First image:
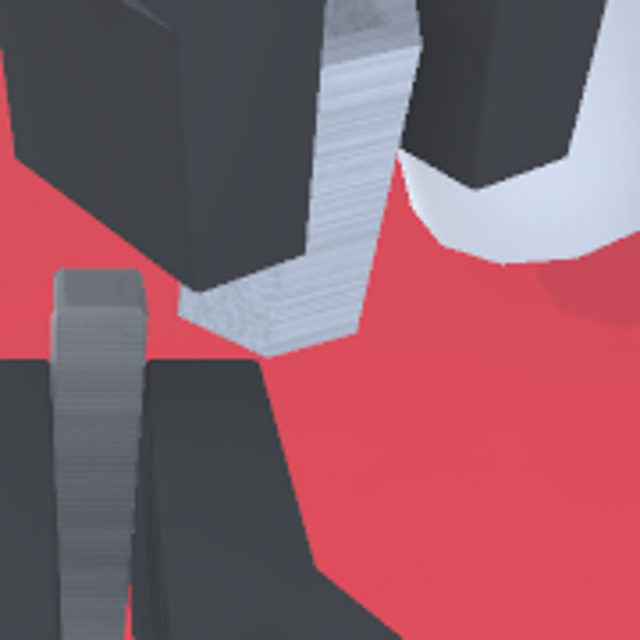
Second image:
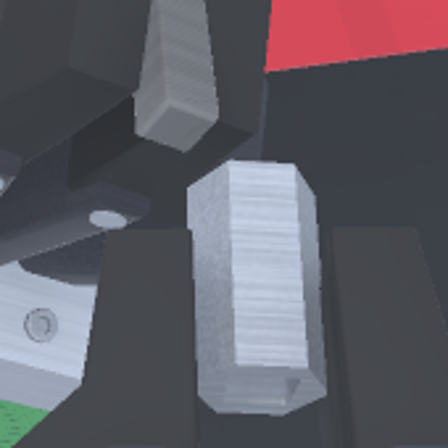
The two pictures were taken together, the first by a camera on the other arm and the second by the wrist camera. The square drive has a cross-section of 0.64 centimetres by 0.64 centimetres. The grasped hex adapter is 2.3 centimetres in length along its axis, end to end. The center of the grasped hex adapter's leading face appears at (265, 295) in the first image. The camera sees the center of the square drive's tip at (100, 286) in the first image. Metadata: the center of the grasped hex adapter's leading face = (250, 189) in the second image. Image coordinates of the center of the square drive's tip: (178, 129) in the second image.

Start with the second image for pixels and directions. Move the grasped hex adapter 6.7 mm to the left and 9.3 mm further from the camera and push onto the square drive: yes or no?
No. That move goes the wrong way. Tilt the grasped hex adapter's back end 4° to the right and 8° nearer to the camera, pivoting on its leading end. Turn it 25° clockwise, as seen from its back end. Shift the grasped hex adapter 6.7 mm to the left and 9.3 mm nearer to the camera. Then guide it straight on.
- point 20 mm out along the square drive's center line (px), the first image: (116, 18)
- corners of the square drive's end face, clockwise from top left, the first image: (61, 267), (136, 268), (141, 306), (64, 305)
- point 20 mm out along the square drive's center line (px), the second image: (194, 291)
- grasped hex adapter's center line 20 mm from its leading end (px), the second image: (259, 365)
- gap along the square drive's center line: 1.4 mm
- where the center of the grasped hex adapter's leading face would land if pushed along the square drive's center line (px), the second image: (249, 179)
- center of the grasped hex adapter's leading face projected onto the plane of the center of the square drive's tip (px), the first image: (263, 313)
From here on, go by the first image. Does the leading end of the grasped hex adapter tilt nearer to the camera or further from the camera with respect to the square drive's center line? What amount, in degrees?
further, 9°
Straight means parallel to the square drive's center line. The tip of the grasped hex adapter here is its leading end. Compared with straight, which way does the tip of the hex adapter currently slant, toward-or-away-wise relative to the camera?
Away from the camera
